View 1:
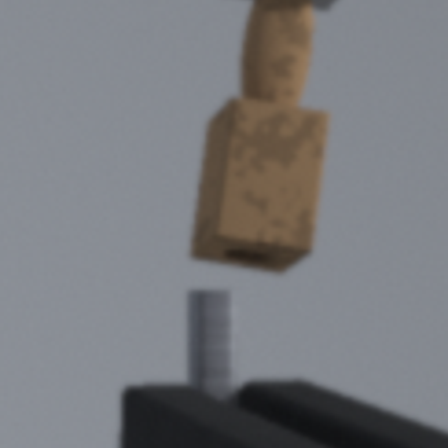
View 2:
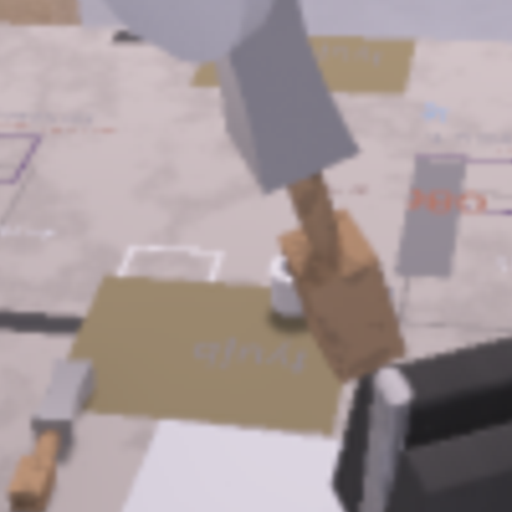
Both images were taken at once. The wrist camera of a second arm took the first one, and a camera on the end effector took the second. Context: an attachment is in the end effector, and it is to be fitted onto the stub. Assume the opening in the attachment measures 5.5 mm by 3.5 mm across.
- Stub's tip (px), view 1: [212, 290]
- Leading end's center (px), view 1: [249, 256]
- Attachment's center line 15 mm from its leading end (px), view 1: [267, 120]
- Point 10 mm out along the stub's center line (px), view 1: [212, 192]
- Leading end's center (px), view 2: [358, 343]
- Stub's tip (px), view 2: [393, 385]
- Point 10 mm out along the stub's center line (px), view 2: [399, 331]
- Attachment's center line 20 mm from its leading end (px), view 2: [316, 216]
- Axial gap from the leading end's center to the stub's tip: 3 mm
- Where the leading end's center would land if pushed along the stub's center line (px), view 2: [356, 361]
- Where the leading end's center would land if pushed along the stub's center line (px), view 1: [249, 289]

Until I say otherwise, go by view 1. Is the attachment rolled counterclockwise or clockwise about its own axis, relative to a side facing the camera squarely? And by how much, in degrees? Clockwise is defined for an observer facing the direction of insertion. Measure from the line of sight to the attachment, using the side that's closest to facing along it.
17° counterclockwise

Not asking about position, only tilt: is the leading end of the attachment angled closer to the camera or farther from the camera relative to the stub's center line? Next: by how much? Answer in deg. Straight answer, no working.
16° closer

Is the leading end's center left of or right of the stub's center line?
Right

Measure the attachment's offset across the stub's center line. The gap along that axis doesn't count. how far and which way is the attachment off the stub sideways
4 mm right

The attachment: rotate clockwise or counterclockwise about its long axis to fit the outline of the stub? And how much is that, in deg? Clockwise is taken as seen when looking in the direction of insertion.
1° counterclockwise

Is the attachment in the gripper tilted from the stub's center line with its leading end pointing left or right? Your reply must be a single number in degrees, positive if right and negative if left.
-7

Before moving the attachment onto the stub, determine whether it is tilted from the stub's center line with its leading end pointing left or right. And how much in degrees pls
7° left

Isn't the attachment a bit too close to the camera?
No

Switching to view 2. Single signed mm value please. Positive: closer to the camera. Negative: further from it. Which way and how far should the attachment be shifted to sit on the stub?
3

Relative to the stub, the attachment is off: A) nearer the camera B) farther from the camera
B

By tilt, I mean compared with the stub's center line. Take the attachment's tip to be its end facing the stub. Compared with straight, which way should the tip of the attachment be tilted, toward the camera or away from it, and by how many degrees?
Away from the camera, 4°

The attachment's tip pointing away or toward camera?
toward
